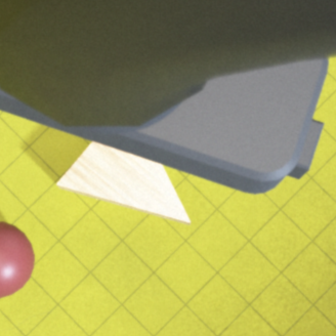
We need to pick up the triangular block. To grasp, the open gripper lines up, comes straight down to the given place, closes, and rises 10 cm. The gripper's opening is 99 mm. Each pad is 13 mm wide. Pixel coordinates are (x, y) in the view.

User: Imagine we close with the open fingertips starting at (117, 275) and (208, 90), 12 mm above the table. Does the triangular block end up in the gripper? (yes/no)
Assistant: yes
